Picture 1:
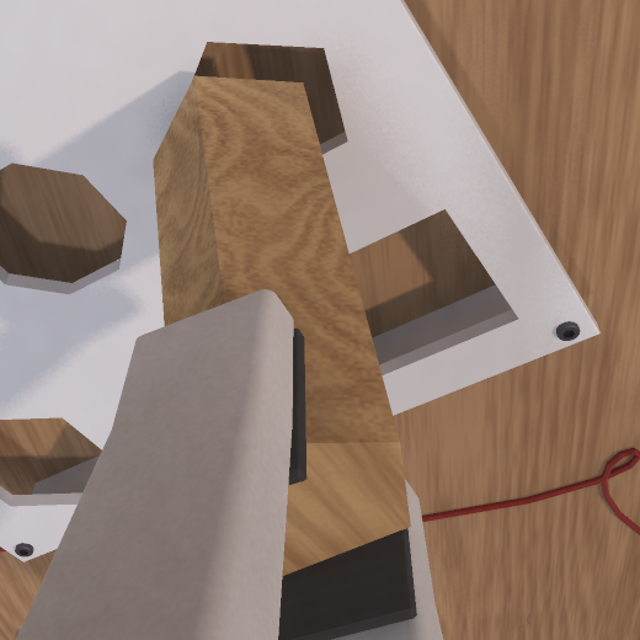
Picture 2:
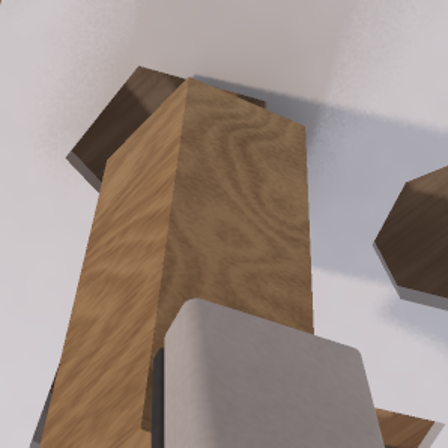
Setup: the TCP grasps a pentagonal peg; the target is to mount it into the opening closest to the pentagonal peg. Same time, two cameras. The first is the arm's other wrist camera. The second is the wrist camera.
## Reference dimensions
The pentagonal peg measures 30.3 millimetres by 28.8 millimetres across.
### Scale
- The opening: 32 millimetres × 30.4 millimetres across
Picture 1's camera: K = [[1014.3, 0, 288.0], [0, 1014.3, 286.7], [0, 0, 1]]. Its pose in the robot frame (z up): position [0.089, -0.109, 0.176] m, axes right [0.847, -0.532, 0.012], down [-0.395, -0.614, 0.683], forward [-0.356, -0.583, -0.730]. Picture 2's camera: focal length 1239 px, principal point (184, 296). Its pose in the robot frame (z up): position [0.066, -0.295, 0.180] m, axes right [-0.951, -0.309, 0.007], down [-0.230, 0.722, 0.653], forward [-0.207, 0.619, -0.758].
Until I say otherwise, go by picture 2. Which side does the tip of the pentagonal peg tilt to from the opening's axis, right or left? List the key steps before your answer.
Tip at (211, 171)
30 mm back along its center line: (201, 282)
If it were straight, that would be at (217, 301)
The difference has a component of 15.0 px left
At about 7.56 px/mm, that's 15.0 / 7.56 = 2.0 mm
Its back end leans asin(2.0 / 30) = 4° that way, so its tip points right
Answer: right

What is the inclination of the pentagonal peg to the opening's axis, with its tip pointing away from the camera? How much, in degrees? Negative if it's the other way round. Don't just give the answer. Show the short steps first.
If it were straight, the pentagonal peg would be seen about 35° from end-on
It's seen about 29° from end-on
Its back end leans 35 - 29 = 6° closer to the camera, so its tip points farther from the camera
Answer: 6

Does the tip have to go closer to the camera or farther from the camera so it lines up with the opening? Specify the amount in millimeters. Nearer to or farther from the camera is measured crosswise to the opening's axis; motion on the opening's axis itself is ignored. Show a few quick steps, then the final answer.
Picture 2: tip at (211, 171), opening at (175, 157)
Picture 1: tip at (240, 141), opening at (261, 113)
Let g be the gap along the axis, d the offset away from picture 2's camera, and s the offset to the right in picture 2
s ≈ 5.5 mm
In picture 2 it looks 2.2 mm out along the axis: 0.56 g + 0.83 d - 0.02 s = 2.2
In picture 1 it looks 5.1 mm out along the axis: 0.55 g - 0.5 d + 0.67 s = 5.1
Solving: g = 3.2 mm, d = 0.6 mm
Answer: closer, 0.6 mm

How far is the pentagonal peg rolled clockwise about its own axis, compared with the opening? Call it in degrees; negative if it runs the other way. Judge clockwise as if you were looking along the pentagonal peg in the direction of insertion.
5
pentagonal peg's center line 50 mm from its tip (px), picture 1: (275, 345)
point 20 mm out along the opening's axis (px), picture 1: (260, 181)
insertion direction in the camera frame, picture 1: [-0.01, -0.68, 0.73]
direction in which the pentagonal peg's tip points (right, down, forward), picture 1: [-0.14, -0.69, 0.71]
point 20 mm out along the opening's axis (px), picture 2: (175, 238)
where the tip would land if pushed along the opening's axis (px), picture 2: (211, 160)
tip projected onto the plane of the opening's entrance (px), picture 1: (240, 131)
